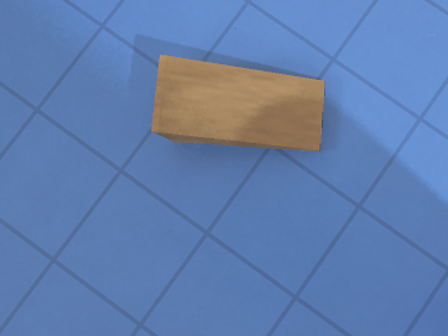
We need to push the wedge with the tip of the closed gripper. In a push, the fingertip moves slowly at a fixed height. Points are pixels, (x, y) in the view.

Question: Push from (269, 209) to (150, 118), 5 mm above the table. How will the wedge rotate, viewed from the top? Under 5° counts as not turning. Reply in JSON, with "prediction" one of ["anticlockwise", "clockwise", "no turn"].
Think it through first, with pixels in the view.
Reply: In the view, it goes mostly left.
The center of mass is at (226, 106).
The push's line passes below the center of mass.
Pushing left, below the center of mass, turns it clockwise.
Answer: {"prediction": "clockwise"}
